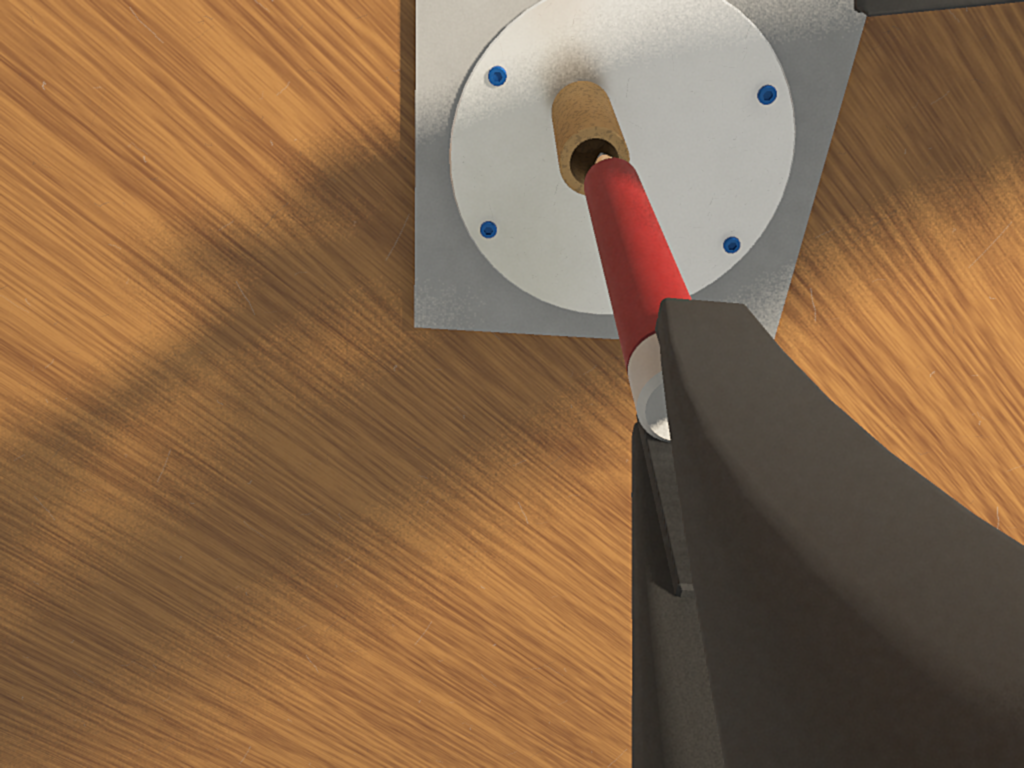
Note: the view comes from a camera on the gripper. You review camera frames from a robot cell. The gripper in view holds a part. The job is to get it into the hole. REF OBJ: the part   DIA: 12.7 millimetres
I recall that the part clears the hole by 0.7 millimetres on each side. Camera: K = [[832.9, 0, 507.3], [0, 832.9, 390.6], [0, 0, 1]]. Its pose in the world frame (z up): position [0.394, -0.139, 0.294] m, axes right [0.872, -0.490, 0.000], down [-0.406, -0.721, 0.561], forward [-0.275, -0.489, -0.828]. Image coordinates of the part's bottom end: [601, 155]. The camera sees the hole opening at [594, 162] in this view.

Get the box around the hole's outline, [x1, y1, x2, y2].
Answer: [569, 138, 619, 186]
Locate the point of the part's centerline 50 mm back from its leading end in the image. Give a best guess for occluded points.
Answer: [625, 227]
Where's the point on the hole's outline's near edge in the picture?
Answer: [587, 139]
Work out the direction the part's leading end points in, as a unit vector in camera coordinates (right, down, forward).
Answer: [0.00, -0.53, 0.85]
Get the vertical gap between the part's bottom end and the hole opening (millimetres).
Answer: 26 mm
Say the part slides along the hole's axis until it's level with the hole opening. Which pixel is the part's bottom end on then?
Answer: [592, 124]
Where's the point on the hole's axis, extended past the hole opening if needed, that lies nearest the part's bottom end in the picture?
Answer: [603, 196]
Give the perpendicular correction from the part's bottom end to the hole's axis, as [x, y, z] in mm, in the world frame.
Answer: [-4.4, -9.9, 0.0]
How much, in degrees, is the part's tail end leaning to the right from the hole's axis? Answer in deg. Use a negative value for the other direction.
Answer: 1
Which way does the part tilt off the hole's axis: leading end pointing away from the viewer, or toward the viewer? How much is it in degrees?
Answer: Away, 2°
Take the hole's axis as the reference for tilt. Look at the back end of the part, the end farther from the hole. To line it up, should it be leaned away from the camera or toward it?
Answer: Away
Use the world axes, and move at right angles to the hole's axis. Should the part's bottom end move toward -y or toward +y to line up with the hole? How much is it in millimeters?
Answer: -y, 10 mm
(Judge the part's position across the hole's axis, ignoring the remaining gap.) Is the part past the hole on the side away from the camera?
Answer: No
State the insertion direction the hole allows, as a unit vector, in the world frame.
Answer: [0.00, 0.00, -1.00]
